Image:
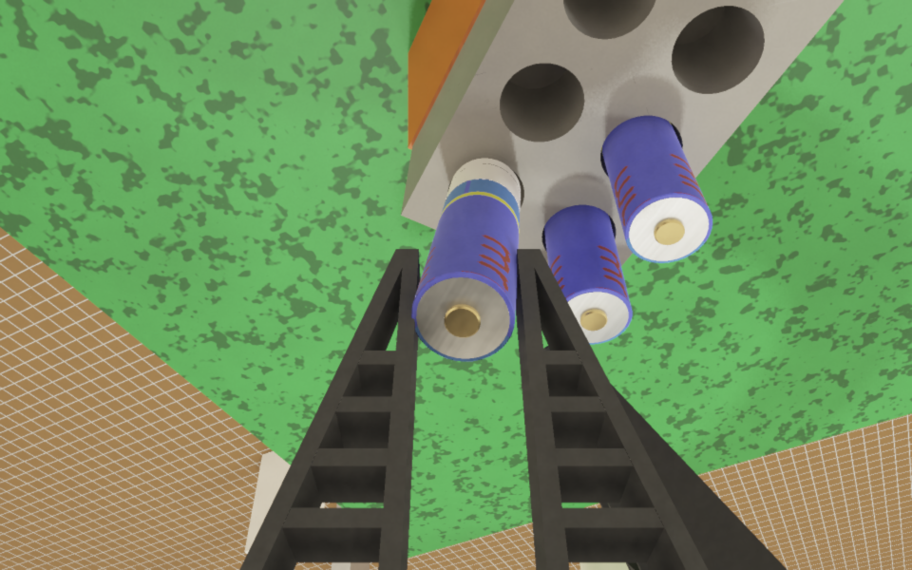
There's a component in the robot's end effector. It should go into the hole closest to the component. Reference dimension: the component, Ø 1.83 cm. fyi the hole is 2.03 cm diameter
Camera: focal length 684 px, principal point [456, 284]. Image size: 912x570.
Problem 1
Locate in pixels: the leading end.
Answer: [485, 192]
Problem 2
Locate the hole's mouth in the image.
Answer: [486, 194]
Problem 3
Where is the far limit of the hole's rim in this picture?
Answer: [486, 226]
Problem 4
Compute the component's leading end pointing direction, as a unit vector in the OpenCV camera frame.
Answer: [0.10, -0.46, 0.88]
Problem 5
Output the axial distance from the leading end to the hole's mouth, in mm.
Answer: 3.0 mm
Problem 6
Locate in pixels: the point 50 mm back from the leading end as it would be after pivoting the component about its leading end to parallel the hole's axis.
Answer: [485, 324]
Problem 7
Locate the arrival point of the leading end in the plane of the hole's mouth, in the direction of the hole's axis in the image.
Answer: [485, 185]
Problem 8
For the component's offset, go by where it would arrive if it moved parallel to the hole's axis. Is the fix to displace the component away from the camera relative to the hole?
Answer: Yes
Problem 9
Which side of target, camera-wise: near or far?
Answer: Near.
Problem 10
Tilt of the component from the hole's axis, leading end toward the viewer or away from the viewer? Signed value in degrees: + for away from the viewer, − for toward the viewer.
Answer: +12
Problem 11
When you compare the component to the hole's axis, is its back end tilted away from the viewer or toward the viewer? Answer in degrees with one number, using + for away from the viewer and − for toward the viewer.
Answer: -12
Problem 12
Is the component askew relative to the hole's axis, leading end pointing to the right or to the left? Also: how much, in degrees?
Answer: Right, 3°
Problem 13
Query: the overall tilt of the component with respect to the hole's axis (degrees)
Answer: 13°
